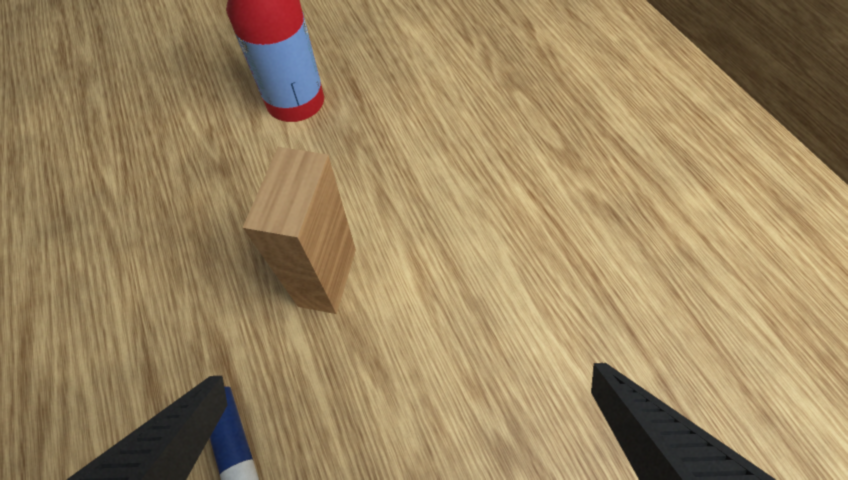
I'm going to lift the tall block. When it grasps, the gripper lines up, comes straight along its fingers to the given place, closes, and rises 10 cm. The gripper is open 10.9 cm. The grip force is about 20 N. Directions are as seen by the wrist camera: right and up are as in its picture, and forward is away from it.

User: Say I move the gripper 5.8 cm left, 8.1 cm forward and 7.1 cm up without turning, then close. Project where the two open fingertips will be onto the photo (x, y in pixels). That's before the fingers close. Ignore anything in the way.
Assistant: (176, 182) and (408, 176)

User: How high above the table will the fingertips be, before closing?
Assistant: 8.7 cm

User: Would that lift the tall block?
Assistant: Yes.
